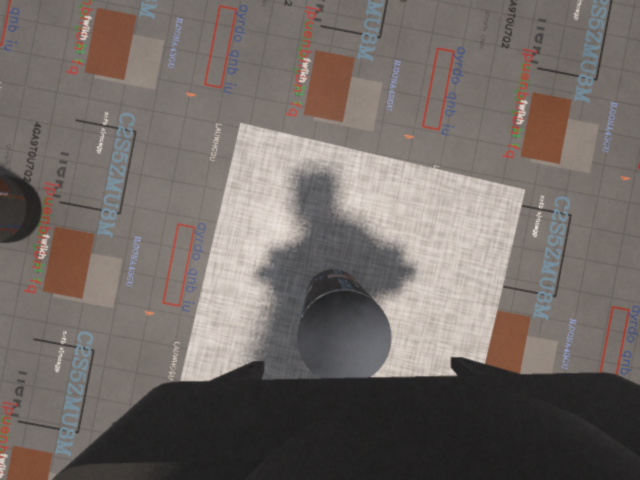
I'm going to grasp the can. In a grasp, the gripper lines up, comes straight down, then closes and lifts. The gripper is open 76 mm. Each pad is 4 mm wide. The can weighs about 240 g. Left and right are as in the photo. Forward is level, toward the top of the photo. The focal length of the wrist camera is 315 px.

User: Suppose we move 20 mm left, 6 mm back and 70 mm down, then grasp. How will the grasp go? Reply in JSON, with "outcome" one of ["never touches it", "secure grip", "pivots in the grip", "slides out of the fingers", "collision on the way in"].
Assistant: {"outcome": "collision on the way in"}
